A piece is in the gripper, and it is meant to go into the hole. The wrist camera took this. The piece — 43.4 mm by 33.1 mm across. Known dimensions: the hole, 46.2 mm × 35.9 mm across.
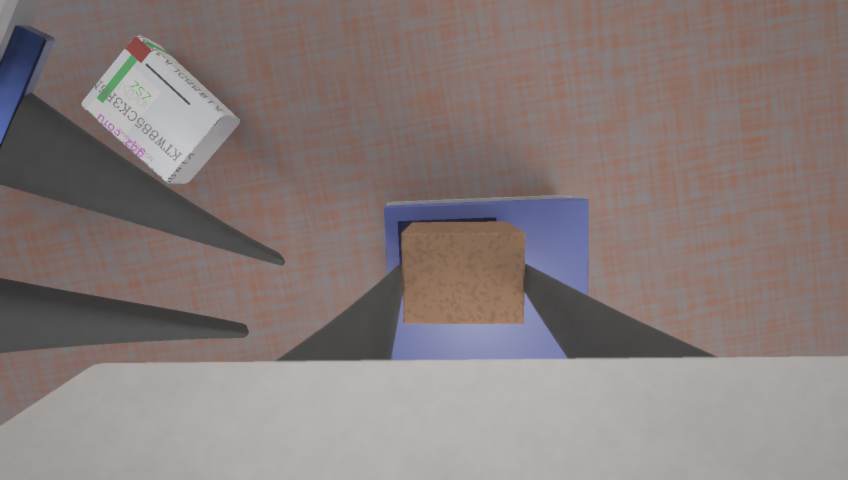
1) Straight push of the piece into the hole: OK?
No. Tilt the piece's rear end 2.2 degrees right, pivoting on its leading end. Move the piece 5.0 mm left. Then guide it straight in.
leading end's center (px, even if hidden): (459, 257)
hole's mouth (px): (448, 257)
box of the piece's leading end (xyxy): [414, 223, 504, 289]
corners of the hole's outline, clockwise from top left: (397, 221), (496, 217), (498, 292), (401, 296)
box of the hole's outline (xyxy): [397, 217, 498, 296]
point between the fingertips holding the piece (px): (461, 273)
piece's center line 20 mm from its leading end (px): (460, 264)
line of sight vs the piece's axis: 9.7 degrees
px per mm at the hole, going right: 2.1
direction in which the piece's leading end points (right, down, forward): [0.05, -0.13, 0.99]
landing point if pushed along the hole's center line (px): (458, 256)
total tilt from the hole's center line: 2.2 degrees
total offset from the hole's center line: 5.0 mm
